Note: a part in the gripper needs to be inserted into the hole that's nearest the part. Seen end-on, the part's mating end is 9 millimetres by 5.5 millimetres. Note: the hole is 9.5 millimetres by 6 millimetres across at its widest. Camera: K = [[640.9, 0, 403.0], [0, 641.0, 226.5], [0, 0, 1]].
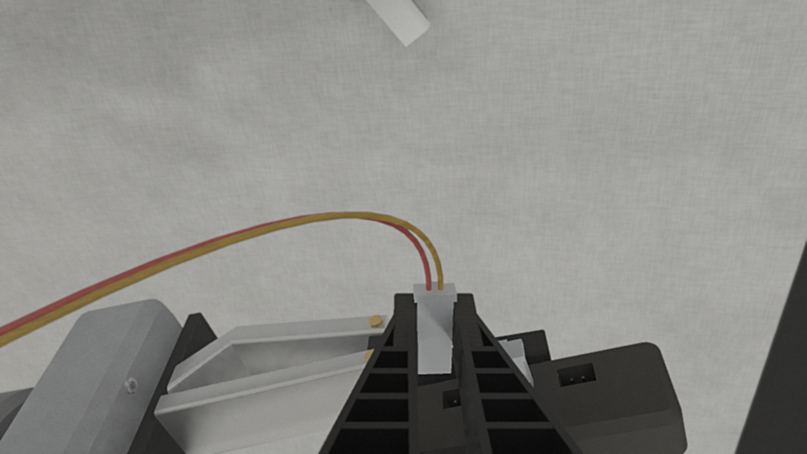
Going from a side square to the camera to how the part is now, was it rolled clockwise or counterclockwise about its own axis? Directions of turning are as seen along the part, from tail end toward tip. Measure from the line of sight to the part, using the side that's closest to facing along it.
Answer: Counterclockwise
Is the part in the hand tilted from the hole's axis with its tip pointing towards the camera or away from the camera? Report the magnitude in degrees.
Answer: 6° towards
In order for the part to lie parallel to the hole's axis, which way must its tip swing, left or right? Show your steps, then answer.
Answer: Tip at x=433, y=368
20 mm back along its center line: x=434, y=303
If it were straight, that would be at x=407, y=316
The difference has a component of 30.4 px right
At about 3.98 px/mm, that's 30.4 / 3.98 = 7.6 mm
Its tail end leans asin(7.6 / 20) = 22° that way, so its tip points left
Final answer: Right
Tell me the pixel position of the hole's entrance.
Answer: x=458, y=397
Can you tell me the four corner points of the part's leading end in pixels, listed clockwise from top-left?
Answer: x=415, y=362, x=448, y=361, x=450, y=374, x=416, y=374
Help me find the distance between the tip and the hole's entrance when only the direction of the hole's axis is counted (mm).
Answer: 13.8
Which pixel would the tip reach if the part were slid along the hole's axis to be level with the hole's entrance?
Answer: x=448, y=399
